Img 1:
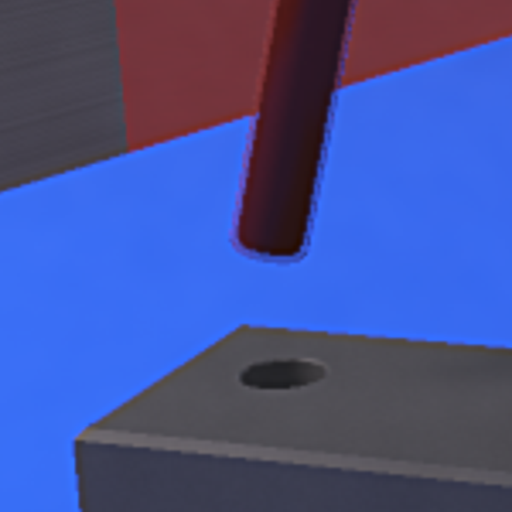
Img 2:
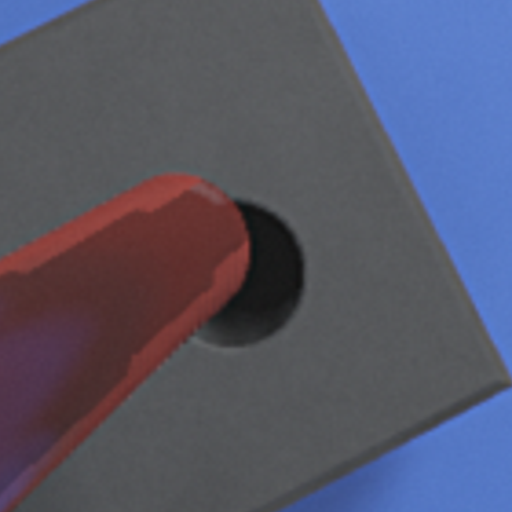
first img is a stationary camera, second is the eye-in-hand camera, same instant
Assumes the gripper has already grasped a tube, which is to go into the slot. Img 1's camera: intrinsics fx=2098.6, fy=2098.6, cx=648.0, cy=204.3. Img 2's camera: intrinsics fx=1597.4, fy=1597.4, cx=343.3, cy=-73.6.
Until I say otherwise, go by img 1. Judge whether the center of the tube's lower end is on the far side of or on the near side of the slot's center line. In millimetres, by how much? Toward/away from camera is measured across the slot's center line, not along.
Near side, 4 mm
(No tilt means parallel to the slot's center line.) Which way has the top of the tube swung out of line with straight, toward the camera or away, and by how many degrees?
Toward the camera, 3°
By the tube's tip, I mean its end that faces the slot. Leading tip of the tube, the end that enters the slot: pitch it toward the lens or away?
Toward the lens
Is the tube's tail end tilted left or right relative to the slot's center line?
Right
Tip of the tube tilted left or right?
Left
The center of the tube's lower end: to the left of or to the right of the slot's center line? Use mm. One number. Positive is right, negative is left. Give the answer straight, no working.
-1
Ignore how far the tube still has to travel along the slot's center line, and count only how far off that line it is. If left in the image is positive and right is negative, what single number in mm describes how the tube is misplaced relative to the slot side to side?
+1 mm
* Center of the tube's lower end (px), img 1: (267, 250)
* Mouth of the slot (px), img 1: (283, 373)
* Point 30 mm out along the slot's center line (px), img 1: (268, 156)
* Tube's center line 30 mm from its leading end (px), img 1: (309, 28)
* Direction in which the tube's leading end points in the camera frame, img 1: [-0.22, 0.94, 0.27]
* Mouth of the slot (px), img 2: (232, 274)
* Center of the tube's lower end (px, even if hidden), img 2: (180, 244)
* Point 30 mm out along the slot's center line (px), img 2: (205, 298)
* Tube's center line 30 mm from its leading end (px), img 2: (24, 359)
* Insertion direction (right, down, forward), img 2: [-0.01, 0.16, 0.99]
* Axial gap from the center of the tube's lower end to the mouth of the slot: 18 mm
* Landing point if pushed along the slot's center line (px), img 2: (200, 237)
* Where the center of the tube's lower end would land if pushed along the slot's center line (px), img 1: (277, 383)
